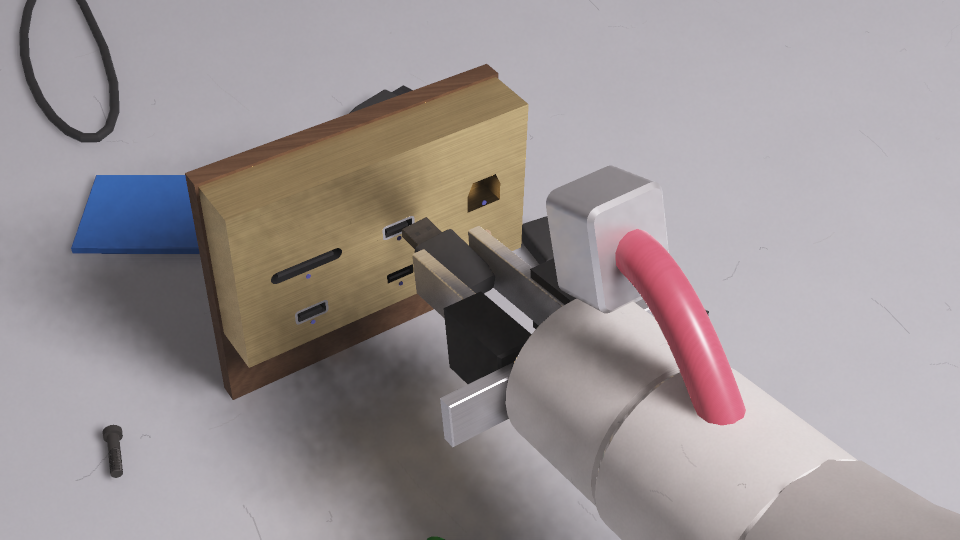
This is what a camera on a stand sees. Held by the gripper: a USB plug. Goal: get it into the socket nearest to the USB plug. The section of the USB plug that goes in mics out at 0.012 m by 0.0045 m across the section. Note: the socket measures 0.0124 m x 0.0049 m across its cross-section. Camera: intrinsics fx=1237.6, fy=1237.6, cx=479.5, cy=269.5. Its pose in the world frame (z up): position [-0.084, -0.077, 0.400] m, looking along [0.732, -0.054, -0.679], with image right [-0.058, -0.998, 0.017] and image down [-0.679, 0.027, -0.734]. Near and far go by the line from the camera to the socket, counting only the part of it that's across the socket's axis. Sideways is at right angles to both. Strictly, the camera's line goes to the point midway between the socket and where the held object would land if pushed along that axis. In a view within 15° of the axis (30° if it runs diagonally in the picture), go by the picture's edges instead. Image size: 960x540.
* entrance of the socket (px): [398, 227]
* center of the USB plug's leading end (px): [414, 226]
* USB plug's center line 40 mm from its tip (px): [477, 289]
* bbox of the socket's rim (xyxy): [384, 217, 412, 238]
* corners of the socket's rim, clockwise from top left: [384, 228], [411, 217], [412, 227], [385, 238]
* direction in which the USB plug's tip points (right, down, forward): [-0.62, -0.61, 0.49]
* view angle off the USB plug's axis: 57 degrees
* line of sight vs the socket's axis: 49 degrees
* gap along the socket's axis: 4 mm
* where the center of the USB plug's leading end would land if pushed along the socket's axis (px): [408, 220]

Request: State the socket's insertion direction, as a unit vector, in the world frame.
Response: [0.86, 0.51, 0.00]

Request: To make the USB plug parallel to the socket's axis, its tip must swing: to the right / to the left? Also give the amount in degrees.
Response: right, 1 degree

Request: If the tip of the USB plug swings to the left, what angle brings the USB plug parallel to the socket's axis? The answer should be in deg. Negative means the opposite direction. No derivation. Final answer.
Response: -1

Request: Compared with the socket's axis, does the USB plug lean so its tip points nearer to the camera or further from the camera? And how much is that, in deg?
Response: nearer, 8 degrees

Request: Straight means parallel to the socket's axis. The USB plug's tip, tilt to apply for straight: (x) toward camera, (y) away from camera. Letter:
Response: y

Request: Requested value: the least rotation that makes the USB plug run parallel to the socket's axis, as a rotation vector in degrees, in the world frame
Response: [-3, 5, -5]

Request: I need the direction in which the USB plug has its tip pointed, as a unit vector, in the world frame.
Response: [0.81, 0.58, 0.11]

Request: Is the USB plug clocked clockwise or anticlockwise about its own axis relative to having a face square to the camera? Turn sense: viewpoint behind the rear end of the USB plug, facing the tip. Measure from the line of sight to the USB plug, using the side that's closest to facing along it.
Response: clockwise
